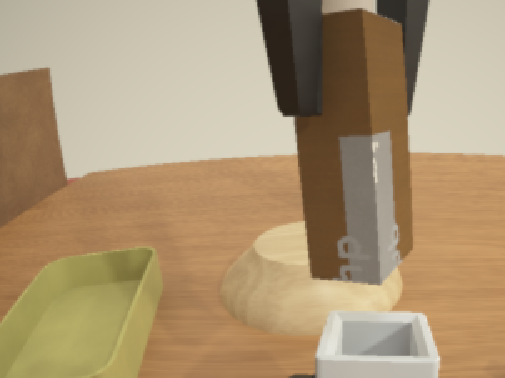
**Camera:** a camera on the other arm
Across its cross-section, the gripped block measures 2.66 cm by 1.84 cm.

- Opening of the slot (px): (377, 332)
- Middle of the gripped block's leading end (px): (365, 263)
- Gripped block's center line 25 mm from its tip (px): (358, 168)
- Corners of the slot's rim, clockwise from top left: (342, 314), (411, 316), (420, 353), (333, 351)
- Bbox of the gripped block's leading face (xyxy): [311, 245, 413, 286]
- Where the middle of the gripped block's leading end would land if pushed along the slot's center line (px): (364, 330)
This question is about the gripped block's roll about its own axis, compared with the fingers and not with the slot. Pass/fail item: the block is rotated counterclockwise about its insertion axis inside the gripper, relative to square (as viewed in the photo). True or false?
True
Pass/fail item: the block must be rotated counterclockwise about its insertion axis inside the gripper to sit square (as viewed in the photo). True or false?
False
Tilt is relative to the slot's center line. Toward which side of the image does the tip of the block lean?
Right
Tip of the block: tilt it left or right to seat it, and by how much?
Left by 4.4°
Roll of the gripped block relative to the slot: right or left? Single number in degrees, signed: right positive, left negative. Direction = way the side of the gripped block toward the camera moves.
-21.0
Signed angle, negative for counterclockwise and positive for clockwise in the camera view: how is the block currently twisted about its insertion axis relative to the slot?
21.0°
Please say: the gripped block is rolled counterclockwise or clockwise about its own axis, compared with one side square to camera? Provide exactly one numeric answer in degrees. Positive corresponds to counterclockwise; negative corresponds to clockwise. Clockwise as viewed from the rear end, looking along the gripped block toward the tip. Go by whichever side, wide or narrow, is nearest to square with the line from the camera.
-23.3
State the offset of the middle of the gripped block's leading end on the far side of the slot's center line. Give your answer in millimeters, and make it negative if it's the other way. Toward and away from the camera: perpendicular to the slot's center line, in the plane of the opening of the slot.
1
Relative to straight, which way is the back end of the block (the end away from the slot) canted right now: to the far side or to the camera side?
Camera side
